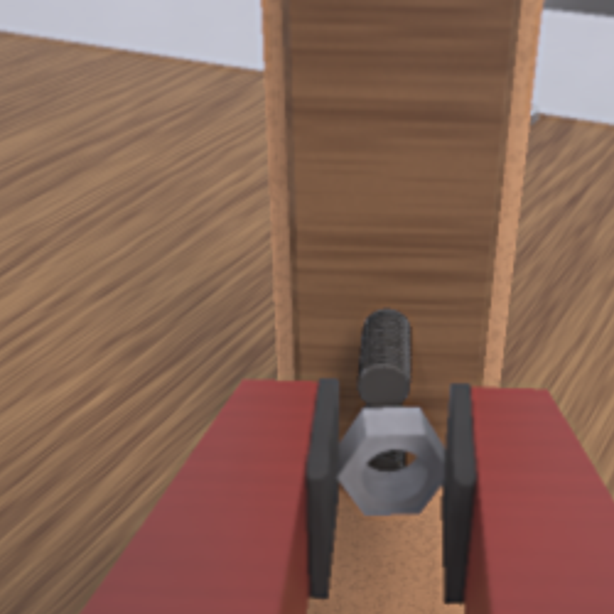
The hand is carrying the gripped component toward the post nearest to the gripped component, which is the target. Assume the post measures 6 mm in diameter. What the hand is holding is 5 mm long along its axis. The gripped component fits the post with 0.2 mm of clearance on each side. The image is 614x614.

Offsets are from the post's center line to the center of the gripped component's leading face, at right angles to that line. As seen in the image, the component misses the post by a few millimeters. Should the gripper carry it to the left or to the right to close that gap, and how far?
To the left, 0.9 mm
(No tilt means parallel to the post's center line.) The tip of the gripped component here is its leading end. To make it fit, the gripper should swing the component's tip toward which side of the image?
Right
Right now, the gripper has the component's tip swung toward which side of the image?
Left
